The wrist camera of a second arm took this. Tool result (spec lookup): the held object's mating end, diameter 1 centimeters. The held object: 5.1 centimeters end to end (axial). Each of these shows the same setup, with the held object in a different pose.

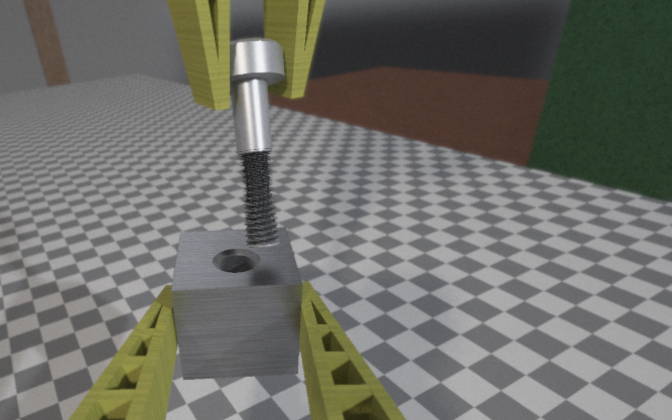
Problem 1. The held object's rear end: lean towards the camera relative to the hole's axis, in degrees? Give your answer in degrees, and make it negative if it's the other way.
-20
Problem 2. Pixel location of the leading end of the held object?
[263, 245]
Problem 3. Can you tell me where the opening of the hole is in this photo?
[236, 260]
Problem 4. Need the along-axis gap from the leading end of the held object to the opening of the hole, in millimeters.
5.6

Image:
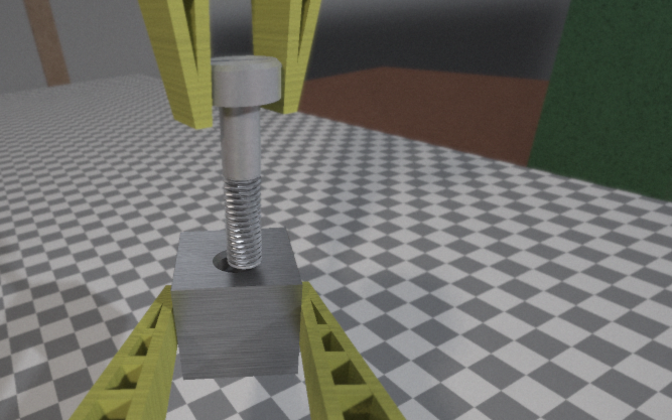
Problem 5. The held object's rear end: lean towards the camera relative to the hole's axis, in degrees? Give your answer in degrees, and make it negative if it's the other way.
0
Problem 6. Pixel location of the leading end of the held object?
[244, 260]
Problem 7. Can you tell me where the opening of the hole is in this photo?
[236, 260]
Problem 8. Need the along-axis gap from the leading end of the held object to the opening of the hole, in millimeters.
2.0

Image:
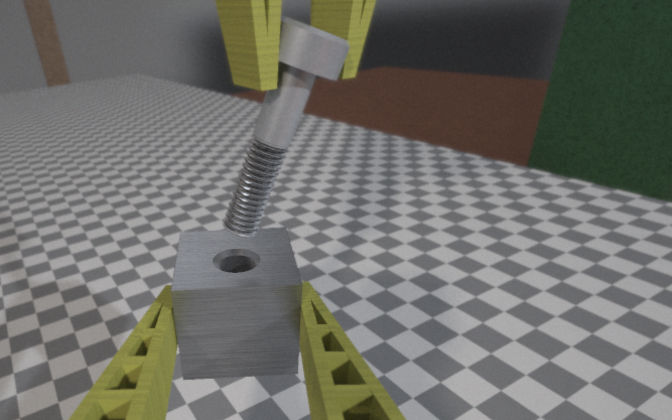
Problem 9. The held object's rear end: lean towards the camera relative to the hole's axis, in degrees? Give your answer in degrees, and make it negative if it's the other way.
0
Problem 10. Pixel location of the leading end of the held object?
[238, 229]
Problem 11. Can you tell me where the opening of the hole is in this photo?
[236, 260]
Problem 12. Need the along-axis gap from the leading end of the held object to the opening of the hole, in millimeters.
10.7

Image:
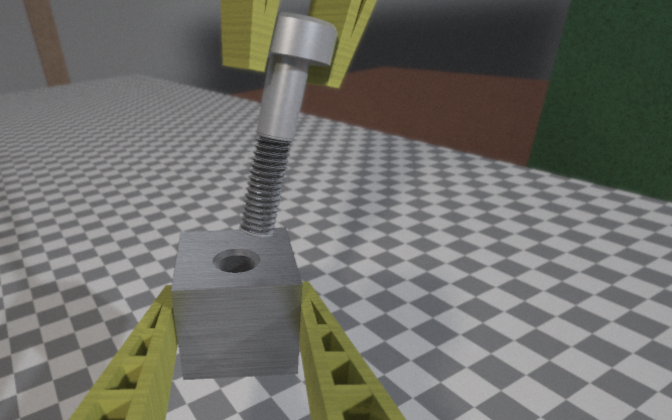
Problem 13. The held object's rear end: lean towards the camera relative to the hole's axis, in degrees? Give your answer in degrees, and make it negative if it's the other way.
-9
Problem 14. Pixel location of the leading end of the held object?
[255, 231]
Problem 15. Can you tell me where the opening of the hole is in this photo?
[236, 260]
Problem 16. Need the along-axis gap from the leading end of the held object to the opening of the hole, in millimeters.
10.4

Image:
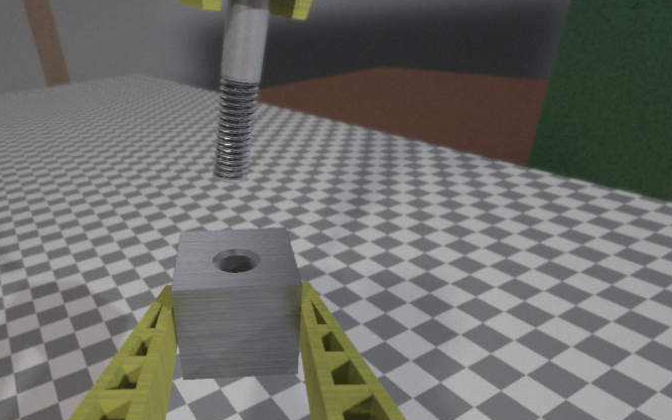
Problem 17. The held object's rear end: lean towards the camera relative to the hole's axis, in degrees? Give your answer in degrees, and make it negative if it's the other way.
2
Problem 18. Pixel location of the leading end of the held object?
[229, 176]
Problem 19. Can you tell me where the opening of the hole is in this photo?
[236, 260]
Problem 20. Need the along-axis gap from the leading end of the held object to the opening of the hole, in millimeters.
23.2
